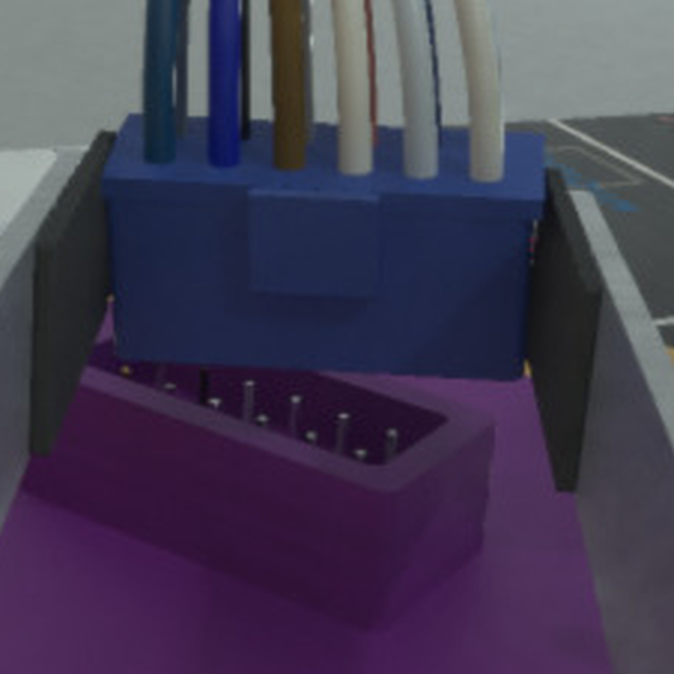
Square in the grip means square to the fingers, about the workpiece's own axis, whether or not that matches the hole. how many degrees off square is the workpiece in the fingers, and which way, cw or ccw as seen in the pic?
5.1° cw
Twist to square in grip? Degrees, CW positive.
-5.1°
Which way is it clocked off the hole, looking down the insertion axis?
Counterclockwise
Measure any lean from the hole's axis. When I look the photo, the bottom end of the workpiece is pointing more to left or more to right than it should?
right
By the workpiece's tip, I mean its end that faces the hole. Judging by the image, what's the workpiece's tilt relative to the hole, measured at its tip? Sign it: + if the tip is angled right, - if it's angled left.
4.0°
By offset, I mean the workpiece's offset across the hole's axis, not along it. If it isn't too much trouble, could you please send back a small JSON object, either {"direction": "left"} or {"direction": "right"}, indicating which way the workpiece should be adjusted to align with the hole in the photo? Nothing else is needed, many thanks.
{"direction": "left"}
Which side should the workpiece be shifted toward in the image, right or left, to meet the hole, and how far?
Left, 6.6 mm
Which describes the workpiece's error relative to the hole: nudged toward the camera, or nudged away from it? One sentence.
It's nudged toward the camera.
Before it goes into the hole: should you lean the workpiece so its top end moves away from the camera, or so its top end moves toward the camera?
away
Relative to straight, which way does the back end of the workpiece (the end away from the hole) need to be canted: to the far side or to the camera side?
Far side
